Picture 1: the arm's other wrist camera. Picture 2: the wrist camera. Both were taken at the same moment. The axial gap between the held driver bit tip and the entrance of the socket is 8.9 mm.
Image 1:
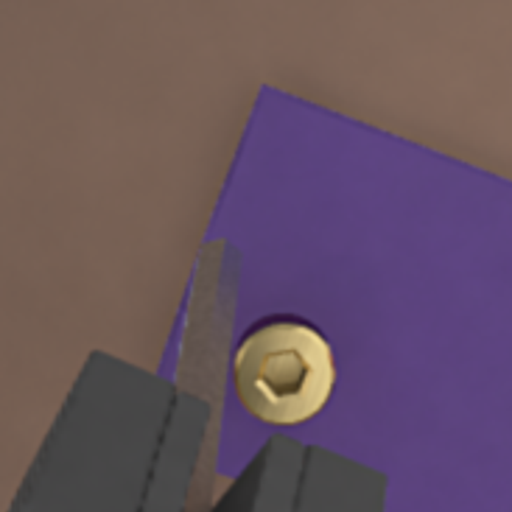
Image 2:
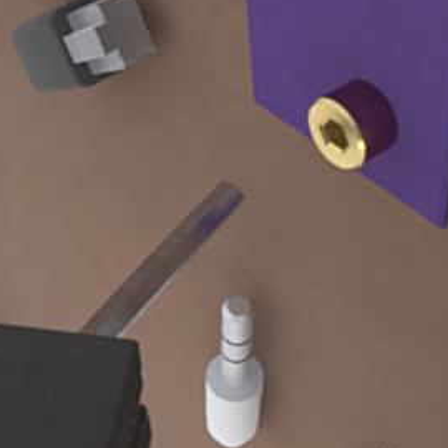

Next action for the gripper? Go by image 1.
Tilt the held driver bit's rear end 5.2° to the right and 16.5° toward the top of the picture, pivoting on its tip. Twist it 5.9° clockwise, as seen from its rear end. Shift the held driver bit 5 mm to the right and 13 mm toward the bottom of the picture. Then slide it straight in.
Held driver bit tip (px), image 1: (219, 258)
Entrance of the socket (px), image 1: (284, 376)
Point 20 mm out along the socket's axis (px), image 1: (294, 435)
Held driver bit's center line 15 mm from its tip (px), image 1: (205, 345)
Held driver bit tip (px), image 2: (232, 192)
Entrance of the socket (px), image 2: (333, 136)
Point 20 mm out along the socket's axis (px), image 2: (200, 218)
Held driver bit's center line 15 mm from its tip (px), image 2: (162, 266)
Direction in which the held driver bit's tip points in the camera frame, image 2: [0.44, -0.68, 0.59]
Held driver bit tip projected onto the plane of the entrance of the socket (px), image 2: (284, 160)
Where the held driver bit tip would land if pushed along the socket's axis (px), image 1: (220, 242)
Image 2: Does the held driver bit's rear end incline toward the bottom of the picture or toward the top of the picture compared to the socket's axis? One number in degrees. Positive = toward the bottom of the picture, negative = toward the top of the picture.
11.3
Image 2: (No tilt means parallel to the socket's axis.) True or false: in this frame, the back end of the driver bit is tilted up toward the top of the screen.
False
